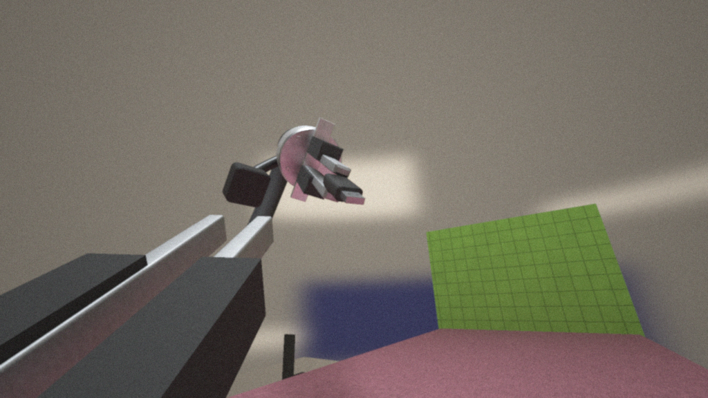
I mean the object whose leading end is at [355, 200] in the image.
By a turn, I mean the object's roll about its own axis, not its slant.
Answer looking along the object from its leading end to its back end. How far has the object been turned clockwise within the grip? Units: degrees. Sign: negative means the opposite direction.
-12
